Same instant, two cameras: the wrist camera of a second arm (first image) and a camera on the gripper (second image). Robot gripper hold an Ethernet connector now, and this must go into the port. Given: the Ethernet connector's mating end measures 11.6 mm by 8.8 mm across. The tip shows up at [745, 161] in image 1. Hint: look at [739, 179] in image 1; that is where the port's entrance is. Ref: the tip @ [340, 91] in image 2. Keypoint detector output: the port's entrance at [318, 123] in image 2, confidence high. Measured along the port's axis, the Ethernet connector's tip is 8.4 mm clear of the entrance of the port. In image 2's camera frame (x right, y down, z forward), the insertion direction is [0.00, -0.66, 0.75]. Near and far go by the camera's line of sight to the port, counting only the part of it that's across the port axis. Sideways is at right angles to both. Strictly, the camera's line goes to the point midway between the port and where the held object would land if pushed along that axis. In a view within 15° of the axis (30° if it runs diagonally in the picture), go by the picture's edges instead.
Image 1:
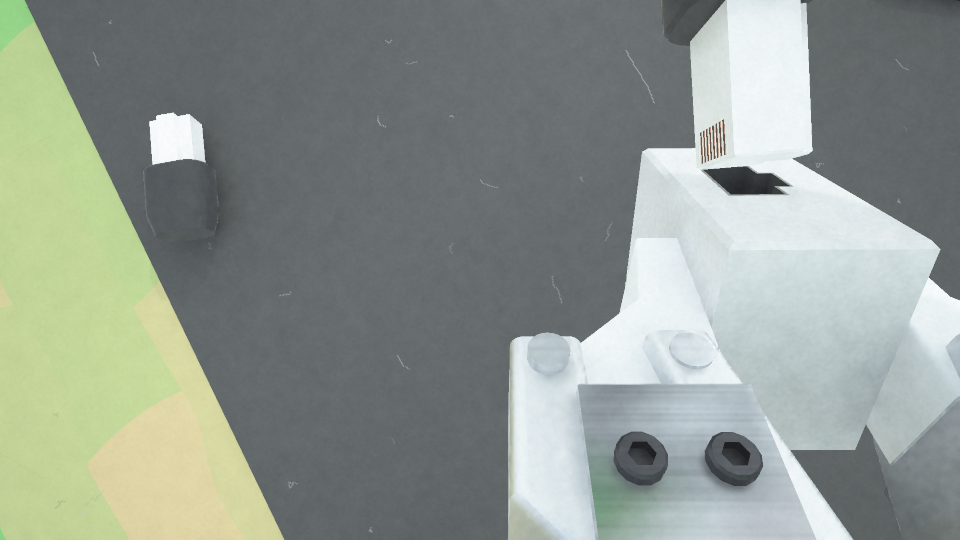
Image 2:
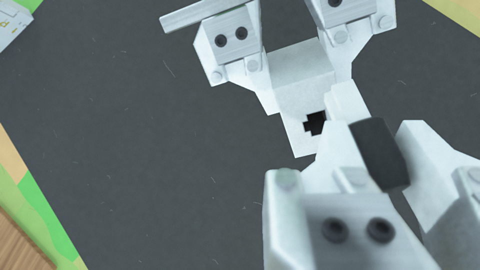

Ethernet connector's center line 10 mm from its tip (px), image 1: [741, 65]
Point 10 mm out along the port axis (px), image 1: [754, 108]
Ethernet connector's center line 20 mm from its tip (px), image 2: [365, 145]
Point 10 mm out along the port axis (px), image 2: [323, 140]
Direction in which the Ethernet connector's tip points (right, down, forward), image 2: [-0.21, -0.87, 0.44]
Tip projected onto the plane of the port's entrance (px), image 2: [333, 78]
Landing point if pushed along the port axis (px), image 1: [729, 233]
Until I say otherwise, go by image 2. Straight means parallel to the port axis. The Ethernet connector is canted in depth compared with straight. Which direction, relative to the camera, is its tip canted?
Toward the camera
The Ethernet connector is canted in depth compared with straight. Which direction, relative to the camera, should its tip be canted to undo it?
Away from the camera
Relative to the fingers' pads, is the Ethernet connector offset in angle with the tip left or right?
Left
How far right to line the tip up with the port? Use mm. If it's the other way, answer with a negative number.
-11.3
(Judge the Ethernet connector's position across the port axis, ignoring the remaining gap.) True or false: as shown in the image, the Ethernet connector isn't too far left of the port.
True
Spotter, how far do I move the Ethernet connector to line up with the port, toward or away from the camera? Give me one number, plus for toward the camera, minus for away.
-17.3 mm
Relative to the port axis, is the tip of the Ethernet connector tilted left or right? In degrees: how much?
1 degree left
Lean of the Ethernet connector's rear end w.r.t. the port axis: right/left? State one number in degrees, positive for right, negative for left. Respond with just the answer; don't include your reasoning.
1
